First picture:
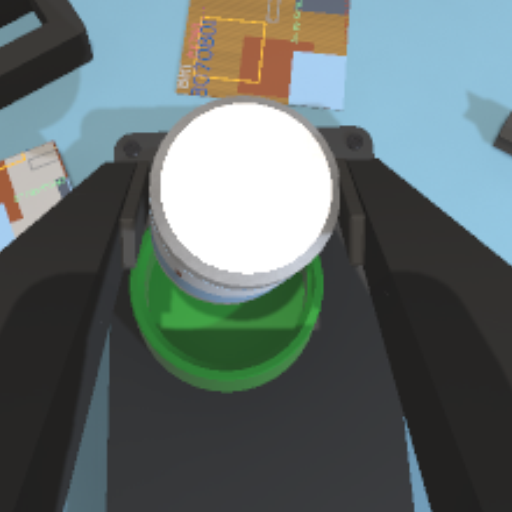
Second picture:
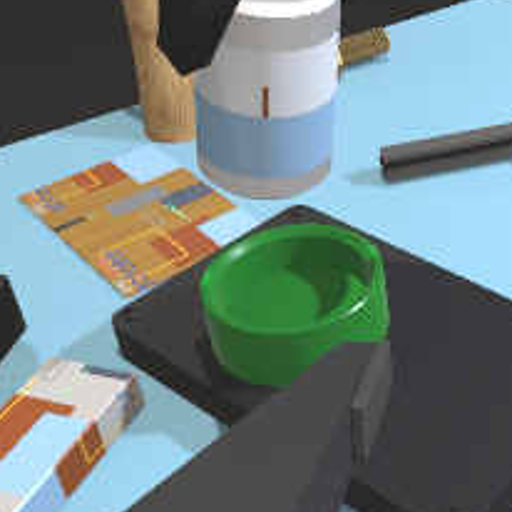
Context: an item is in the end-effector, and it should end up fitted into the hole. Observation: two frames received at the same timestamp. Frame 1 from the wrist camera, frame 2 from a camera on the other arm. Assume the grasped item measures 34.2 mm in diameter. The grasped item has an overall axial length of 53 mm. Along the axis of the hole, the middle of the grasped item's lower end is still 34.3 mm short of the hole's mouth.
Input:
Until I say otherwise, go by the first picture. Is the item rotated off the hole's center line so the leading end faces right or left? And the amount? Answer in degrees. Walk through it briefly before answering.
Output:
Leading end at (225, 228)
50 mm back along its center line: (245, 189)
If it were straight, that would be at (224, 143)
The difference has a component of 20.5 px right
At about 5.55 px/mm, that's 20.5 / 5.55 = 3.7 mm
Its back end leans asin(3.7 / 50) = 4° that way, so its leading end points left
So: Left, 4°
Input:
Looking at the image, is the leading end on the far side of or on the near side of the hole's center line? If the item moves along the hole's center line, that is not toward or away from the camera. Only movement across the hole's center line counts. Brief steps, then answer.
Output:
The first picture: leading end at (225, 228), hole at (226, 279)
The second picture: leading end at (265, 165), hole at (292, 274)
Let g be the gap along the axis, d the offset away from the first picture's camera, and s the offset to the right in the first picture
s ≈ -0.1 mm
In the first picture it looks 11.4 mm out along the axis: 0.25 g + 0.97 d = 11.4
In the second picture it looks 29.1 mm out along the axis: 0.81 g + 0.48 d + 0.34 s = 29.1
Solving: g = 34.2 mm, d = 2.9 mm
So: Far side
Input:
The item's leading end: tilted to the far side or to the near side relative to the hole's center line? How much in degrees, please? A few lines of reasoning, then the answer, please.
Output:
Leading end at (225, 228)
50 mm back along its center line: (245, 189)
If it were straight, that would be at (224, 143)
The difference has a component of 43.8 px to the near side
At about 5.19 px/mm, that's 43.8 / 5.19 = 8.4 mm
Its back end leans asin(8.4 / 50) = 10° that way, so its leading end points to the far side
So: Far side, 10°
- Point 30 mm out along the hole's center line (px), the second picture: (275, 182)
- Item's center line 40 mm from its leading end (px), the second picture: (266, 26)
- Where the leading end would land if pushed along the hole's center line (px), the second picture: (285, 270)
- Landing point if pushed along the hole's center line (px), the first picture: (225, 268)
